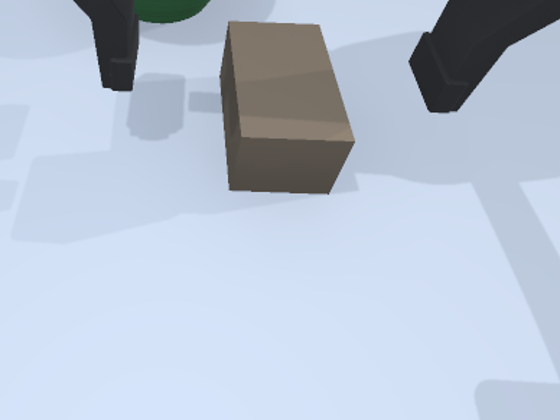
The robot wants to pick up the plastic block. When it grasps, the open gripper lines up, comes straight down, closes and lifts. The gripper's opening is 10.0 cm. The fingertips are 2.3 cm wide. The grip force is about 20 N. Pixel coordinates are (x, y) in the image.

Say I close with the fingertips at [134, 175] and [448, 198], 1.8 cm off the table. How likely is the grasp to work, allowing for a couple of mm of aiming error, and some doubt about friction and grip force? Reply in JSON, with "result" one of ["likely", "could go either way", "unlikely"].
{"result": "could go either way"}
